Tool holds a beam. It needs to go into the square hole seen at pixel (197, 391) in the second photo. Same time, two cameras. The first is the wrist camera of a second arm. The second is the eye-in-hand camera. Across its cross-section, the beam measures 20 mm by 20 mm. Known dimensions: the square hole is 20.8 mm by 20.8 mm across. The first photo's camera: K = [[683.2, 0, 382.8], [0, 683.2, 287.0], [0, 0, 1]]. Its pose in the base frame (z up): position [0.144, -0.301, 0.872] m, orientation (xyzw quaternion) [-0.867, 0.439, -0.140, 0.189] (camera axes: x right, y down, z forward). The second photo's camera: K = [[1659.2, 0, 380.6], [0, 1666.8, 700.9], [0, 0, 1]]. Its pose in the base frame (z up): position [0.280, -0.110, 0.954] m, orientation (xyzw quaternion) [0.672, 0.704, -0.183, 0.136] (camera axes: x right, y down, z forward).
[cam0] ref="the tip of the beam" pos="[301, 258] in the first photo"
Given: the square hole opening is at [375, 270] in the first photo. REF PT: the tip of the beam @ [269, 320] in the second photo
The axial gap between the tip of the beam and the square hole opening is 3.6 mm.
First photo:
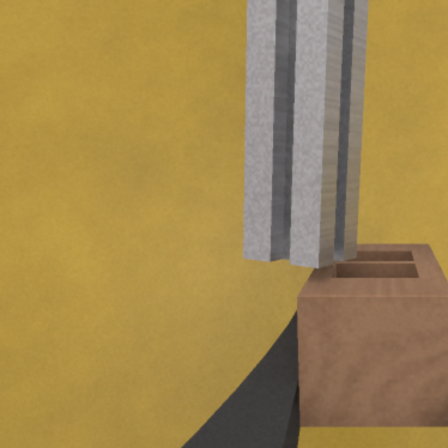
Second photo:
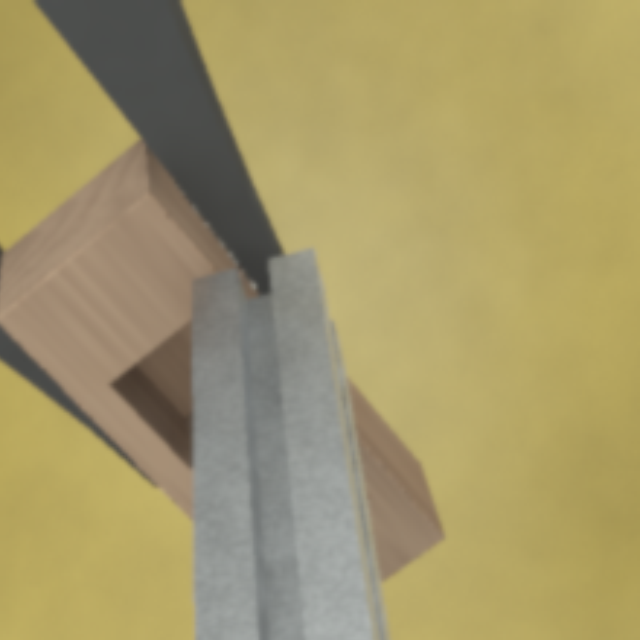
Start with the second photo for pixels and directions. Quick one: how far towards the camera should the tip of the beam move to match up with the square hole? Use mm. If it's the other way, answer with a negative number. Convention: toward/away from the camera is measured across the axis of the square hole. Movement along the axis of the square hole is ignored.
-12.2

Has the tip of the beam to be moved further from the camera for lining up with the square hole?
Yes

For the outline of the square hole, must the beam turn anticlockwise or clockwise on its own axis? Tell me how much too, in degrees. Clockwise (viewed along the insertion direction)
Anticlockwise, 23 degrees

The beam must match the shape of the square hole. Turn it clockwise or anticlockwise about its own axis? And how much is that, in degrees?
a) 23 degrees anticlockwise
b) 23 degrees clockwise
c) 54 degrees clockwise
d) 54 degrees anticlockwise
a

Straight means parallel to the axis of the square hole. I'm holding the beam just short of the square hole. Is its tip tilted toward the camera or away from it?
Toward the camera.

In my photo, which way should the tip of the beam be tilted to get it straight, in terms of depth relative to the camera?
Away from the camera
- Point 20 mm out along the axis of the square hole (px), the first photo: [375, 189]
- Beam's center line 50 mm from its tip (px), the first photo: [308, 42]
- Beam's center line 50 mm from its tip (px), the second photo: [283, 477]
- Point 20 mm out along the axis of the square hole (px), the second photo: [203, 446]
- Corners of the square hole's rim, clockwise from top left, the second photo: [108, 384], [205, 308], [284, 398], [190, 469]
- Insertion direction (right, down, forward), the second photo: [-0.14, -0.58, 0.80]
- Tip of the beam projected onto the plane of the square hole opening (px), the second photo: [267, 311]
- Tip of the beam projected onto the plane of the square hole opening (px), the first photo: [301, 272]
